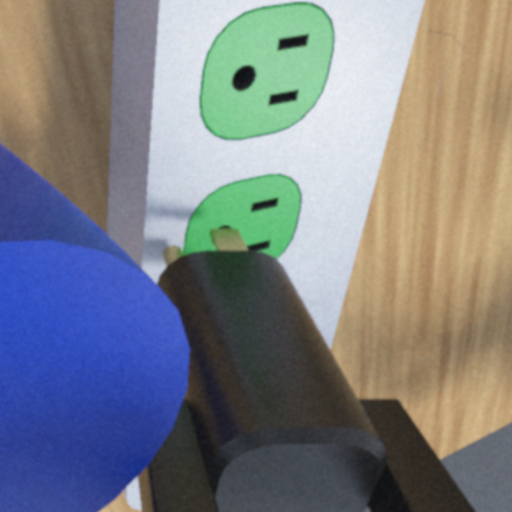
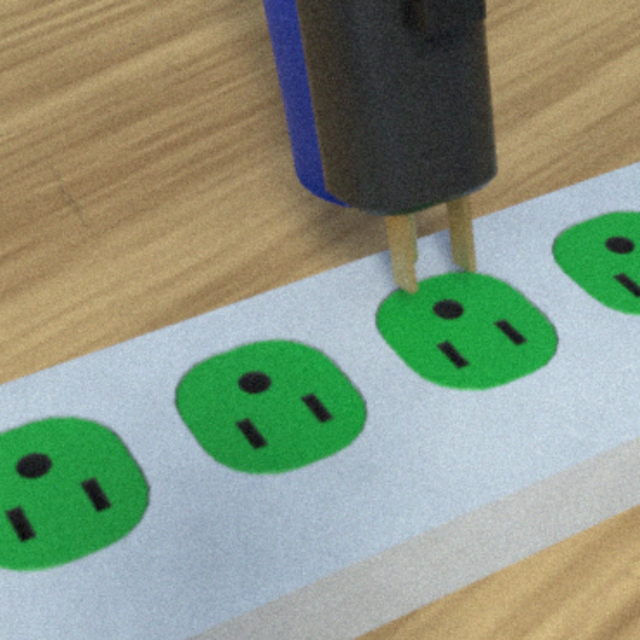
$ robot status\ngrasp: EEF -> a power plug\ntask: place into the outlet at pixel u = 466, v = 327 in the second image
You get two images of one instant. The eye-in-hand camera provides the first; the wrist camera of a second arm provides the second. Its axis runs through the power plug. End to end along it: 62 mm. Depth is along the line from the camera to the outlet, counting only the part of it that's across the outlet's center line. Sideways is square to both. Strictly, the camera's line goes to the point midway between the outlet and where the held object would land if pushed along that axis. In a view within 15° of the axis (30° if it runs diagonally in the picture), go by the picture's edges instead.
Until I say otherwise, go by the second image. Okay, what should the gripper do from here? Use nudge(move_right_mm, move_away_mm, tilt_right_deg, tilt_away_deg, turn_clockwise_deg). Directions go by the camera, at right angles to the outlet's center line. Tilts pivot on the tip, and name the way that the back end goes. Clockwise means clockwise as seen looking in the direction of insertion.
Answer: nudge(9.1, -11.6, 11, -14, -2)
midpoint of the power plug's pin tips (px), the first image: (196, 252)
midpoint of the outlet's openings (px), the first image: (243, 230)
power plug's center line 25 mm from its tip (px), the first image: (226, 326)
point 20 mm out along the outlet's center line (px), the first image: (296, 279)
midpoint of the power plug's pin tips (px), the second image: (422, 270)
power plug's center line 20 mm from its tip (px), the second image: (409, 168)
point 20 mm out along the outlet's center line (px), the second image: (475, 238)
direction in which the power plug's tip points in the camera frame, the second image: [0.15, 0.84, 0.52]
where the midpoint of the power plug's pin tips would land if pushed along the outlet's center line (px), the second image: (421, 284)
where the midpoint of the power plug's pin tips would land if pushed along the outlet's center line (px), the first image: (189, 244)
